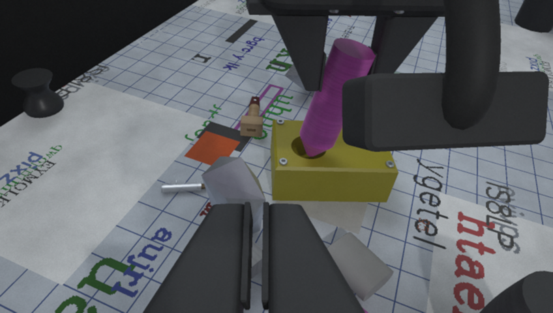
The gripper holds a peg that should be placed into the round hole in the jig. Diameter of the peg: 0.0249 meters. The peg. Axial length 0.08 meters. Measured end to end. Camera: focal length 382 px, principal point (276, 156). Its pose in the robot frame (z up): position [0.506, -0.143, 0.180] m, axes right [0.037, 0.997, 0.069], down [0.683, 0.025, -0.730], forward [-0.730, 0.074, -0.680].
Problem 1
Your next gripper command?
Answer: Tilt the peg's top 10° left and 4° toward the camera, pivoting on its tip. Move the peg 1.8 mm left and 8.0 mm away from the camera. Then guide it straight in.
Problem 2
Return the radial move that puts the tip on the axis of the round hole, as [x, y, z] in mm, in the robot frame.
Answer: [-8.2, -0.1, 0.0]
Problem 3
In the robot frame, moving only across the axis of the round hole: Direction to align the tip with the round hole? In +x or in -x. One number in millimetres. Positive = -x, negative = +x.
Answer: +8.2
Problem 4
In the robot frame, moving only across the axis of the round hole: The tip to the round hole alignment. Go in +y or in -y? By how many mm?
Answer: -y, 0.1 mm
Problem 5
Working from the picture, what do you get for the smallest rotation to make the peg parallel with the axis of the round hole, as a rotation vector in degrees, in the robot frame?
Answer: [11, 2, 0]
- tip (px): (310, 153)
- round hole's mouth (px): (308, 146)
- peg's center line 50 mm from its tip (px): (335, 93)
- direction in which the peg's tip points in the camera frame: [-0.26, 0.74, 0.63]
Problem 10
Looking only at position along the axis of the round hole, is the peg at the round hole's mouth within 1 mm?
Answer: yes
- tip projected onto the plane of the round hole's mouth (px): (310, 154)
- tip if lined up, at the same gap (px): (309, 146)
